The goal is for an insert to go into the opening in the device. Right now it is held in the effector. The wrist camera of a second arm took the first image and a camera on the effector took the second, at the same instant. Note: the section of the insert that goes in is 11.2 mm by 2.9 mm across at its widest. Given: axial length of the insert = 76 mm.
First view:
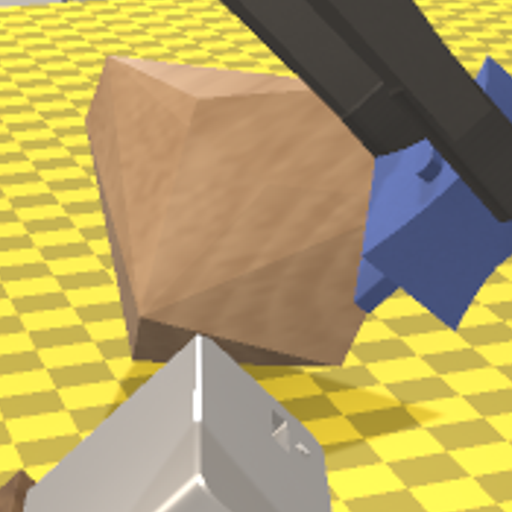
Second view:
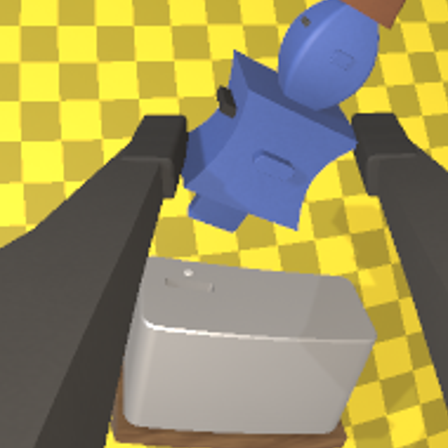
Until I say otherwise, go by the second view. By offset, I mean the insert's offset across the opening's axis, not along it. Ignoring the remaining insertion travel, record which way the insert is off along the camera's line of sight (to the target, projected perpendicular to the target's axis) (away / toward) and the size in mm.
Toward, 7 mm
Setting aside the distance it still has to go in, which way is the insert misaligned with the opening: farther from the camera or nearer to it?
Nearer
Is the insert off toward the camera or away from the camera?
toward the camera
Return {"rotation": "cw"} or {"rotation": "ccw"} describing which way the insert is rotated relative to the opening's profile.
{"rotation": "ccw"}
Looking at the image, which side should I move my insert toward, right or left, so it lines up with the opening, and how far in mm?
Left, 1 mm
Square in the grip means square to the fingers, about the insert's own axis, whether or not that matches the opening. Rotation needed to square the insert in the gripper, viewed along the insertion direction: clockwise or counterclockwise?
Clockwise
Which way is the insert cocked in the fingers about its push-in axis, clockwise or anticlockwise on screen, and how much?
anticlockwise, 13°
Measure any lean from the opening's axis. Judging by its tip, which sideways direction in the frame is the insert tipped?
Left
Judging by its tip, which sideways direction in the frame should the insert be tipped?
Right
